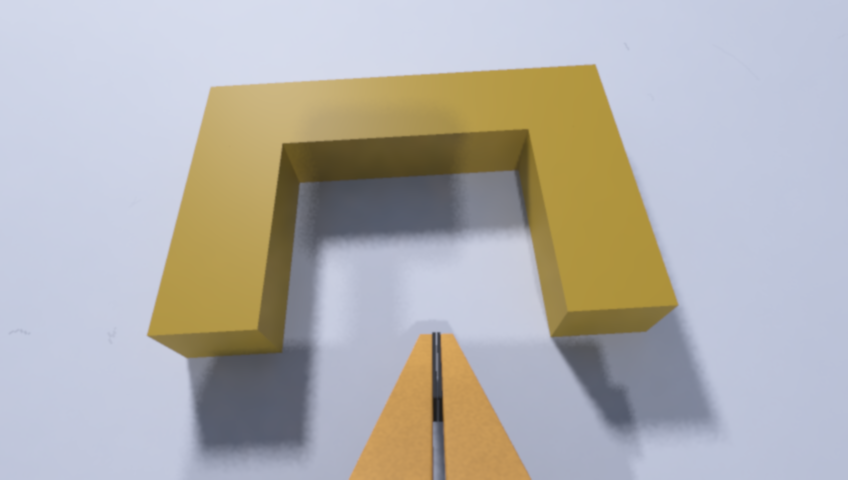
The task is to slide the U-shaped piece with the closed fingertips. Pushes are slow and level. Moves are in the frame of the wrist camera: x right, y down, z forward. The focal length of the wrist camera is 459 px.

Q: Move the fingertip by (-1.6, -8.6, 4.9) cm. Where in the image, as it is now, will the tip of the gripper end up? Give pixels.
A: (385, 61)

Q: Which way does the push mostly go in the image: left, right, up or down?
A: up

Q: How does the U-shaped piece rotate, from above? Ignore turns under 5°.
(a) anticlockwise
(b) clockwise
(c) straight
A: c

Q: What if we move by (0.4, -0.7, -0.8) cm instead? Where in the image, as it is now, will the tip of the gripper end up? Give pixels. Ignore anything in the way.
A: (453, 319)

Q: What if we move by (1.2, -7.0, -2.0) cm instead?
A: (499, 4)

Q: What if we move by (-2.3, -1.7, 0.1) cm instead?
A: (339, 272)

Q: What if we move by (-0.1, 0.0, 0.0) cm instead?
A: (430, 343)
